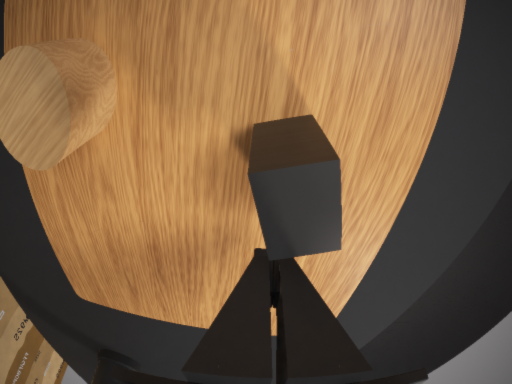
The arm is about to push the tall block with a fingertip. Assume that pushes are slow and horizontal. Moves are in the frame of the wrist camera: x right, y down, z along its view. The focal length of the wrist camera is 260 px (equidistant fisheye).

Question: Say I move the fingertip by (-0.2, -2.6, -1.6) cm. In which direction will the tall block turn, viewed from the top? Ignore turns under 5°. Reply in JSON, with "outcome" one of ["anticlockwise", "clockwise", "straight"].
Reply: {"outcome": "clockwise"}

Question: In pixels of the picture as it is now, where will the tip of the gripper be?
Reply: (271, 215)

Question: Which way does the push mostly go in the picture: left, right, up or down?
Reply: up
